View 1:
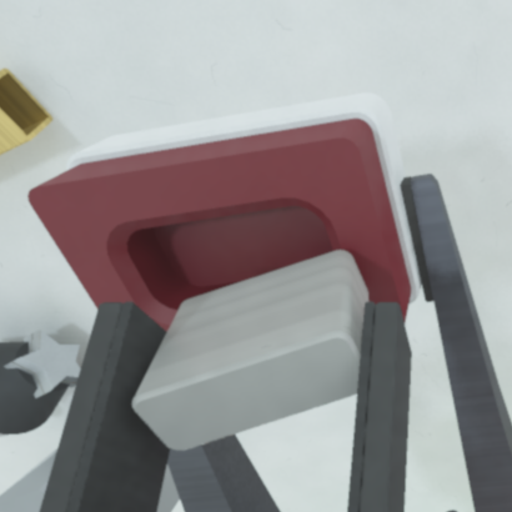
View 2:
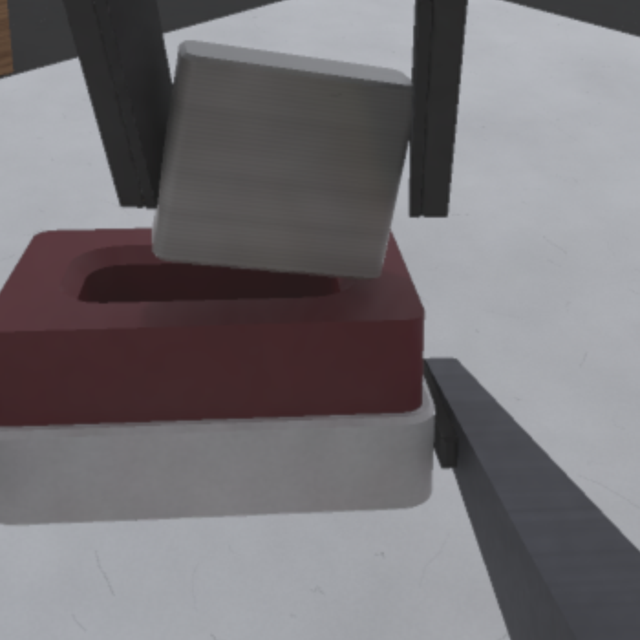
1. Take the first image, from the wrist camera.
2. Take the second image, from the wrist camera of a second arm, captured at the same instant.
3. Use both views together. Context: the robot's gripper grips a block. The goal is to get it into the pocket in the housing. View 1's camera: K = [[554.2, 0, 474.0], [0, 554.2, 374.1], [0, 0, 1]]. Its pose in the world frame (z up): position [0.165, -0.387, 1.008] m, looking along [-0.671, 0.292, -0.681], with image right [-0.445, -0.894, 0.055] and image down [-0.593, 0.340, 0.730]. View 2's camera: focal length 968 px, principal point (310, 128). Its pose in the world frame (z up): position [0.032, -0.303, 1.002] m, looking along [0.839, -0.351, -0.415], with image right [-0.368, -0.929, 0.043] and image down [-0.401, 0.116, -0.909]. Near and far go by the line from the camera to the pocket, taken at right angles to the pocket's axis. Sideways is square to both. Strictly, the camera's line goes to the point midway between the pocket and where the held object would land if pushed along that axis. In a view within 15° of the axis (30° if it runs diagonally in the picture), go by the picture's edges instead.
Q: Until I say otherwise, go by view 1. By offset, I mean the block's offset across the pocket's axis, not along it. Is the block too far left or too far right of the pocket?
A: right
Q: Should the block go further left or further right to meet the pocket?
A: left
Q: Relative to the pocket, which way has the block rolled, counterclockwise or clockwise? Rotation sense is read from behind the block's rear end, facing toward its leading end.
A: counterclockwise
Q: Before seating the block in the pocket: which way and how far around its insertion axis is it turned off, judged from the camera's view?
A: counterclockwise 6.3°
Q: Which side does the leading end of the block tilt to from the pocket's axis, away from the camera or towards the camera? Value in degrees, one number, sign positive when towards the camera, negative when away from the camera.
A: -6.9
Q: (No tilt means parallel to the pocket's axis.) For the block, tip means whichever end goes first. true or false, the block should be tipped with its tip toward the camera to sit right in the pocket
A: true
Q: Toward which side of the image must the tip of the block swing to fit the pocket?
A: Right
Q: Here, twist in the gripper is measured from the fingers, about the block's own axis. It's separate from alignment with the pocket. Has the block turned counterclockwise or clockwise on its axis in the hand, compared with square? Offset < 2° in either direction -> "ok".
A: counterclockwise
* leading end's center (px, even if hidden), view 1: (276, 300)
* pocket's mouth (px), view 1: (230, 267)
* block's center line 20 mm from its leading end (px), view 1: (260, 374)
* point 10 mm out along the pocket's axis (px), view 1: (205, 297)
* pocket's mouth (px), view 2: (210, 269)
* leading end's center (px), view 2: (265, 256)
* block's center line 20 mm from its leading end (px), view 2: (293, 99)
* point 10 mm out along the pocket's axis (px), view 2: (208, 195)
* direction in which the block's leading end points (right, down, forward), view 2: [-0.18, 0.95, 0.25]
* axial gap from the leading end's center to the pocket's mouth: 0.37 cm
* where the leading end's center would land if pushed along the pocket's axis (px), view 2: (265, 284)
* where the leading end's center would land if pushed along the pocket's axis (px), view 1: (283, 289)
